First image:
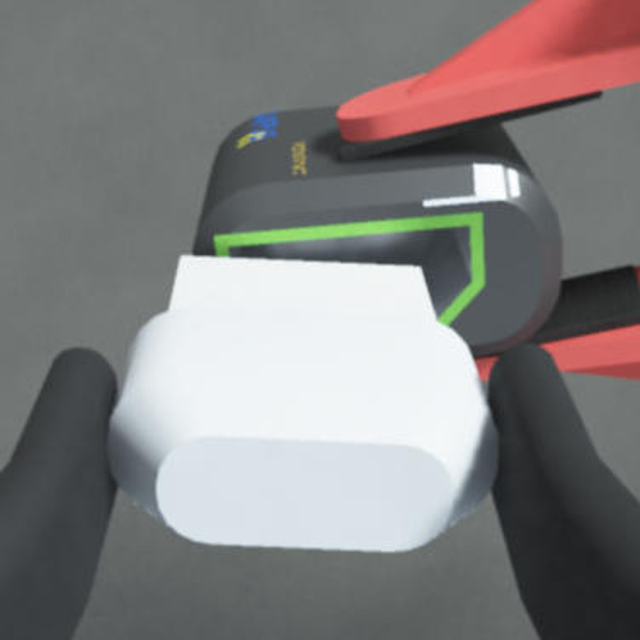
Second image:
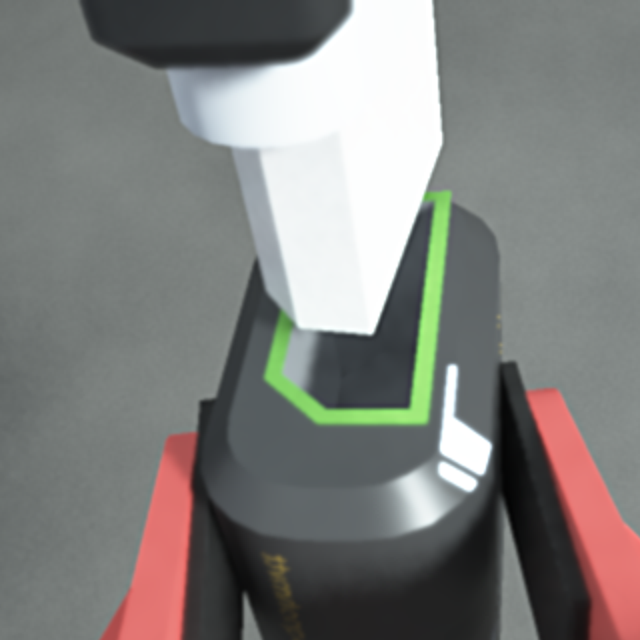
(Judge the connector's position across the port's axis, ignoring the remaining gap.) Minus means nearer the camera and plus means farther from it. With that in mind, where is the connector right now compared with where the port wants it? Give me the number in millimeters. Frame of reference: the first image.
+1.1 mm
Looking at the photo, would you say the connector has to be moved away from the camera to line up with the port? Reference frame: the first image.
No
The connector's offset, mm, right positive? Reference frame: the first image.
-5.4 mm
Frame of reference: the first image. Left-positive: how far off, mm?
5.4 mm
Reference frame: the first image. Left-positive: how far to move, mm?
-5.4 mm
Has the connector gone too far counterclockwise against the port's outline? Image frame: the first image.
No
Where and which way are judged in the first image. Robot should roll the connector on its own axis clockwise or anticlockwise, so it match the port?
anticlockwise
